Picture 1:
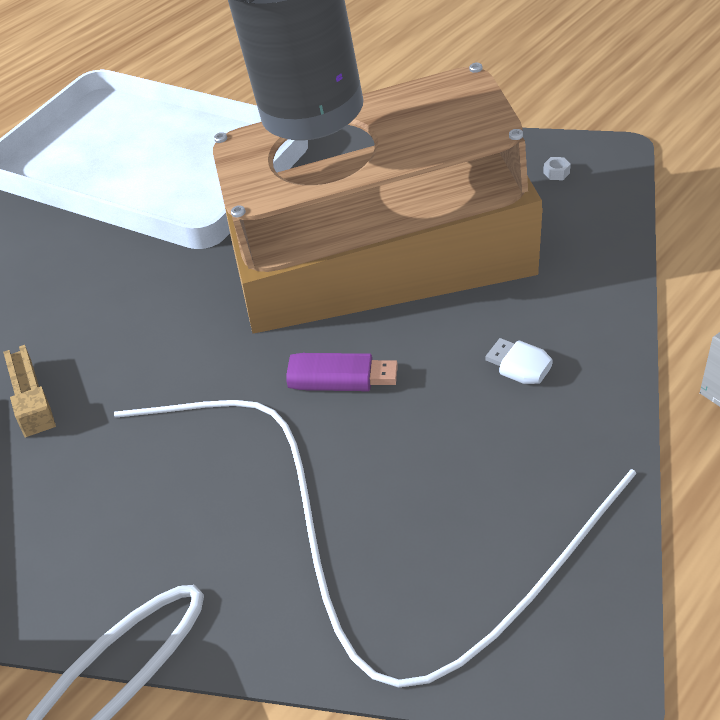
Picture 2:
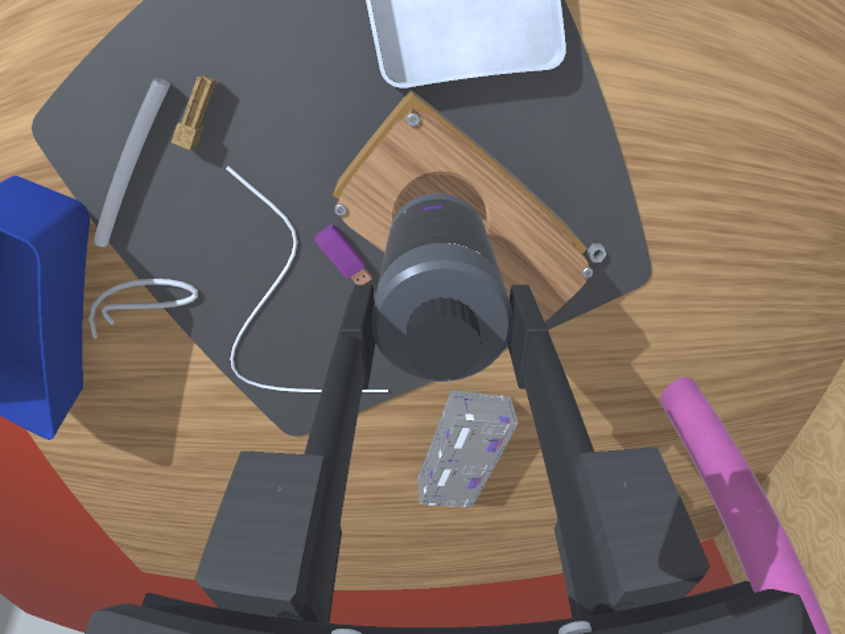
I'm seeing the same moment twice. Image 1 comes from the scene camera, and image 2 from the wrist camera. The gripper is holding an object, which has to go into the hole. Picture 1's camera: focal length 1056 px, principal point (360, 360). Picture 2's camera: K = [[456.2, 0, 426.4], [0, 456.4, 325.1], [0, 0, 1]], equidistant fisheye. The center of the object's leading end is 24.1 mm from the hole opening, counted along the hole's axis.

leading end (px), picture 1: (312, 111)
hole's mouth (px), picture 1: (322, 150)
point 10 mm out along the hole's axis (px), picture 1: (318, 132)
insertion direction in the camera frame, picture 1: [0.16, 0.68, 0.72]
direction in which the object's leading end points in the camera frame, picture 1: [0.16, 0.68, 0.72]
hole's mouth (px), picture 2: (441, 219)
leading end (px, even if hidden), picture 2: (437, 238)
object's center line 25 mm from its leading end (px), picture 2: (438, 258)
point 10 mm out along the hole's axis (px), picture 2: (442, 225)
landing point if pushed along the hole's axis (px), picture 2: (436, 222)
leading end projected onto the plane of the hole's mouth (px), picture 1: (322, 154)
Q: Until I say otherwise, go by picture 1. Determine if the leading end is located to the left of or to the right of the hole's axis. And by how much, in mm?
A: 1 mm left
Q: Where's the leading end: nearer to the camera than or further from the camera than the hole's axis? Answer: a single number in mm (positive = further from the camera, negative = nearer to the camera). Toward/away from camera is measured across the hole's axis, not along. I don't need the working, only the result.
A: -3
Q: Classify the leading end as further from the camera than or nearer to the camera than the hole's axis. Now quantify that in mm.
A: 3 mm nearer
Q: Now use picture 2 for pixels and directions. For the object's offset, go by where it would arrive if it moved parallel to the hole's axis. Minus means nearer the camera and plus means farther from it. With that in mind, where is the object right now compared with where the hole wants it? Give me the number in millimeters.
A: +2 mm
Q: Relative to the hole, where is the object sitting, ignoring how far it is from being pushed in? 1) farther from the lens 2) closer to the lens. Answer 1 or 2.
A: 1
